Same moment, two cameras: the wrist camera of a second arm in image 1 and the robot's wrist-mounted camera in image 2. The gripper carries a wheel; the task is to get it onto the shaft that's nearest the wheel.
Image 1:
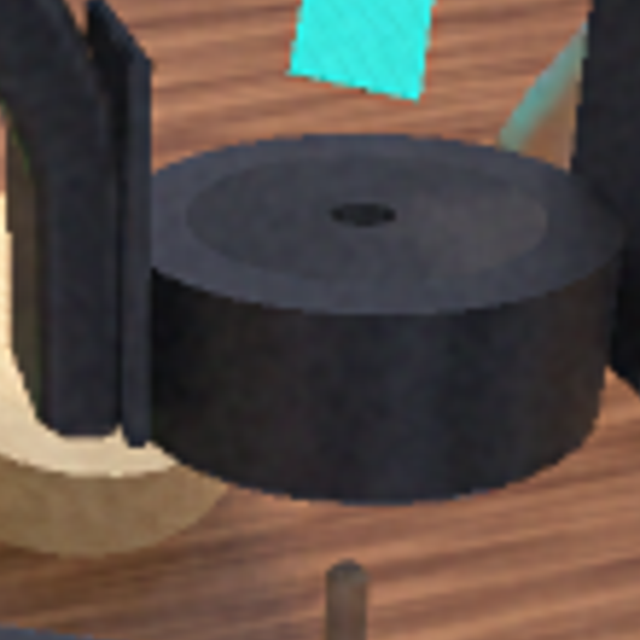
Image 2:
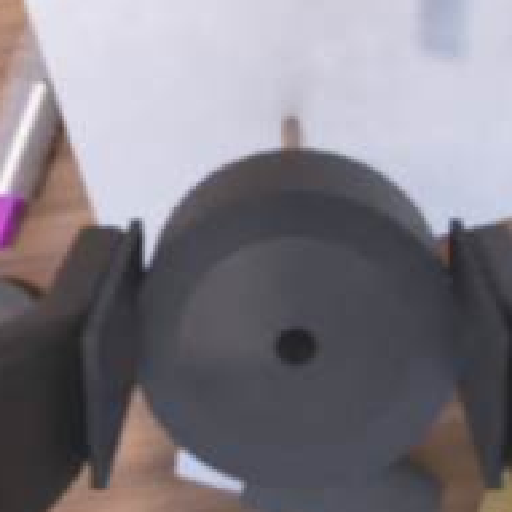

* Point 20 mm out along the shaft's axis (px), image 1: (365, 312)
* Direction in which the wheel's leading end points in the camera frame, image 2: [0.00, -0.26, 0.96]
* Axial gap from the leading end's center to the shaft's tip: 12 mm
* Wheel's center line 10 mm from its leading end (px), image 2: (296, 329)
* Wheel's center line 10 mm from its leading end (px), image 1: (359, 262)
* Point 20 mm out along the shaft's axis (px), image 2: (298, 294)
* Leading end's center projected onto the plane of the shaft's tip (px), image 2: (294, 242)

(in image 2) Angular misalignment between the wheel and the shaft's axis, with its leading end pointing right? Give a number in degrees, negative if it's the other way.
1
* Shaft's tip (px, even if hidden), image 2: (295, 223)

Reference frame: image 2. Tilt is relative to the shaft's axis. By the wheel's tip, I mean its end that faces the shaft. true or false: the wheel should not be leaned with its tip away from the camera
false

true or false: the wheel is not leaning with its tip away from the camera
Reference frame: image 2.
true
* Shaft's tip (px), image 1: (348, 566)
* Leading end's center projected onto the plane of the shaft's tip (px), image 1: (340, 547)

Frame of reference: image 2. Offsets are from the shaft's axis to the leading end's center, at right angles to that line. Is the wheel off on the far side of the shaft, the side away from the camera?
Yes
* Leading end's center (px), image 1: (349, 396)
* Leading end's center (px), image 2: (296, 285)

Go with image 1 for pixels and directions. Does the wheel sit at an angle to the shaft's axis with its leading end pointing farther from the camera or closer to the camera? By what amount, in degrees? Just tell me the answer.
Closer, 2°

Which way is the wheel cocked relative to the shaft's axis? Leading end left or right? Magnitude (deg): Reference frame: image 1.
0°
